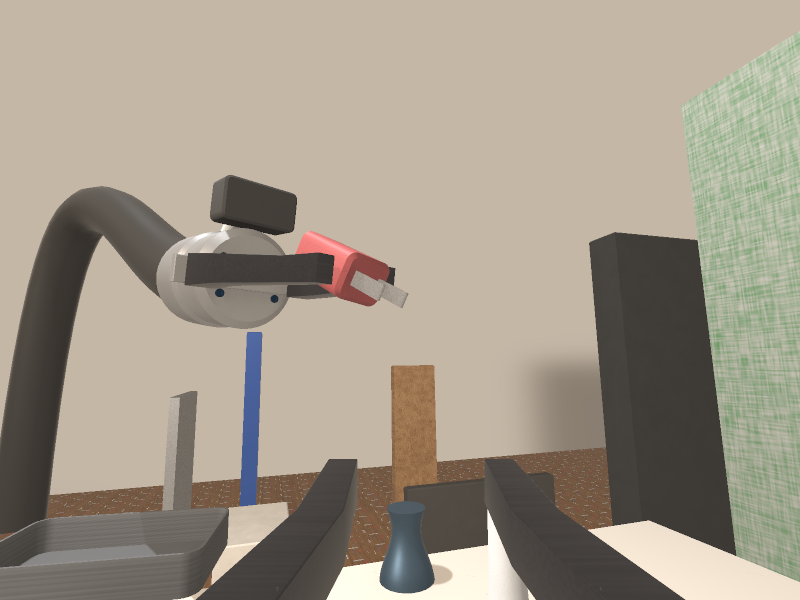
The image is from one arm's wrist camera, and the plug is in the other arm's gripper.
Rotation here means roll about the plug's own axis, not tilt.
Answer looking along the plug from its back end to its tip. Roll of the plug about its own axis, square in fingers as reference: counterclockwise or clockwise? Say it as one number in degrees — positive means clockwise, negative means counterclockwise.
-7.8
